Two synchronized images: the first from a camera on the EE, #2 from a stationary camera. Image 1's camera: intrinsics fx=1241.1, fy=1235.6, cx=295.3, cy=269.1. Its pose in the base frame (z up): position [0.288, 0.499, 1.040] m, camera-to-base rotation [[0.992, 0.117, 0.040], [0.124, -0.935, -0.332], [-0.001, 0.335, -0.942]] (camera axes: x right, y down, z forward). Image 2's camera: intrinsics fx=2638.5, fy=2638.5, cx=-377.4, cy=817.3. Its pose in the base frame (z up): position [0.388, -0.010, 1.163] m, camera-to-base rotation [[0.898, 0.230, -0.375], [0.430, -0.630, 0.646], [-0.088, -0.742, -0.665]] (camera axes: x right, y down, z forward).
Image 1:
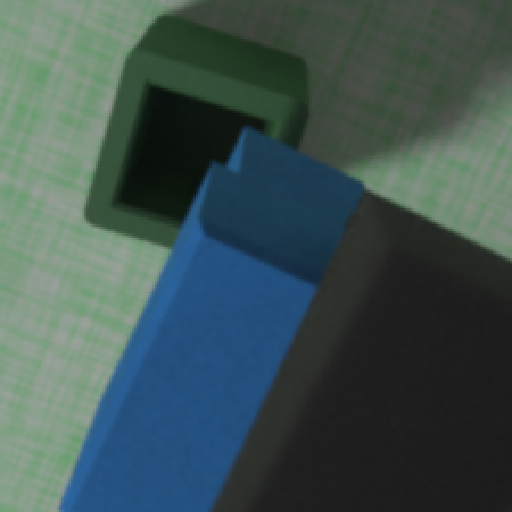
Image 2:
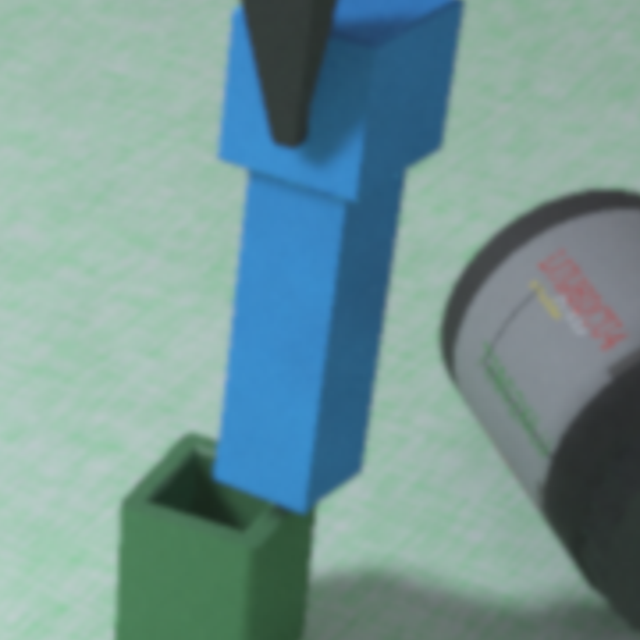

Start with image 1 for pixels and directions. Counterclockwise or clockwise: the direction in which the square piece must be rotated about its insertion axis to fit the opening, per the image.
counterclockwise
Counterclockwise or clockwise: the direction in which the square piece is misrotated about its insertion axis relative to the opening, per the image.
clockwise
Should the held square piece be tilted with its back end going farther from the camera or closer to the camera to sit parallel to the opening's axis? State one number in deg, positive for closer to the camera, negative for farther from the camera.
-5
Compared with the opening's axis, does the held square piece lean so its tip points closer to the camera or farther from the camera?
farther
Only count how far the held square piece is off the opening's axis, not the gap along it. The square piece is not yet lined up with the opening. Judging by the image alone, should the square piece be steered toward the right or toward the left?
Toward the left
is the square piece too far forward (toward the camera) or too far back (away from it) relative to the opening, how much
too far back, 3 mm
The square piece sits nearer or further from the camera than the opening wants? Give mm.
Further, 3 mm.
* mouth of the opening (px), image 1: (195, 164)
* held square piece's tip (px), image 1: (276, 212)
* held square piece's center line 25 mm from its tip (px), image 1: (277, 247)
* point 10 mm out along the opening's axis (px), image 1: (190, 179)
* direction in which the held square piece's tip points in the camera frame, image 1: [-0.02, -0.25, 0.97]
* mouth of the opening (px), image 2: (220, 488)
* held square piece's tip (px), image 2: (288, 475)
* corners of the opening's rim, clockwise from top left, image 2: (197, 448), (292, 476), (244, 530), (148, 500)
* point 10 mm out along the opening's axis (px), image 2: (223, 448)
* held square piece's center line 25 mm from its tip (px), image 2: (302, 365)
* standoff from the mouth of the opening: 9 mm
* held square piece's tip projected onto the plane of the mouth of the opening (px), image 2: (284, 511)
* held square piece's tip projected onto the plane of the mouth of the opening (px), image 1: (277, 196)
